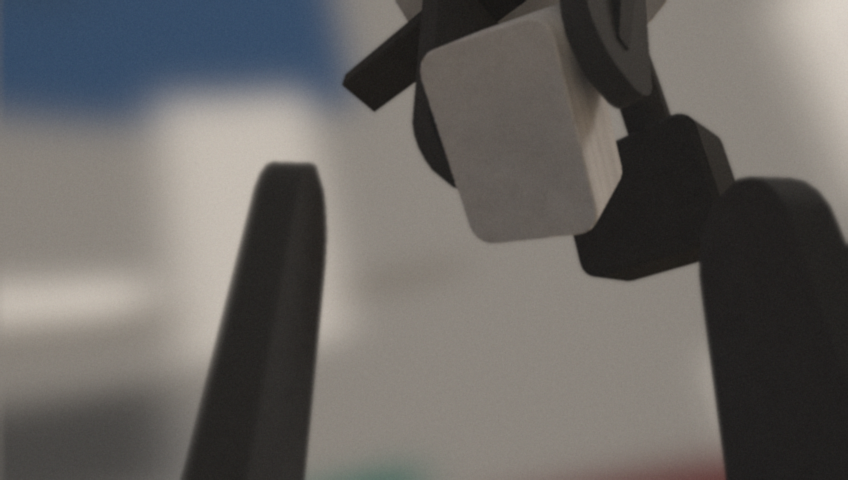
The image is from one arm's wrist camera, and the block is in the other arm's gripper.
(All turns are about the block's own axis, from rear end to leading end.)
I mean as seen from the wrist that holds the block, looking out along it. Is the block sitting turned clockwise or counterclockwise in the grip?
Counterclockwise
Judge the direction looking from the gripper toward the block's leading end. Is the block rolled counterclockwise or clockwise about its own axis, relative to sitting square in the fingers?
Counterclockwise
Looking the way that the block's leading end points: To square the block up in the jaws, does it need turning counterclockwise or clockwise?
Clockwise
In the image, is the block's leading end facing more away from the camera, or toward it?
Toward
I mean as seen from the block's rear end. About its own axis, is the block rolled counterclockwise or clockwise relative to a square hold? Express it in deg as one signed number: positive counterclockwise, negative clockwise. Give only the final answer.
16
